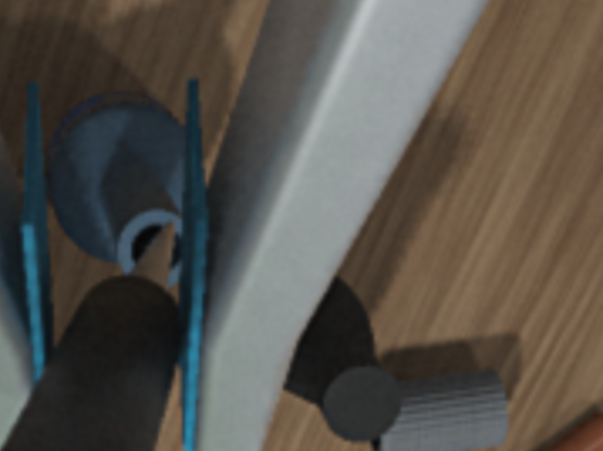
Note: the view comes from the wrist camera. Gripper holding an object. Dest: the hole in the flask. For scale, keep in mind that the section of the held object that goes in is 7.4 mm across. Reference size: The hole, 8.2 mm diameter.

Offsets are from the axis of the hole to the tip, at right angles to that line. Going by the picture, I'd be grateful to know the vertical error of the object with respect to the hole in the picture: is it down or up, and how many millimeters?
Up, 7 mm
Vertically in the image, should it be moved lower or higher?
Lower
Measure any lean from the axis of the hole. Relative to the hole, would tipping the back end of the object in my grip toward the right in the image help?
Yes
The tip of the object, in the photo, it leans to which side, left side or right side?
right
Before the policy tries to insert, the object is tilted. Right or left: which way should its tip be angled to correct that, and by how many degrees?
Left, 10.5 degrees
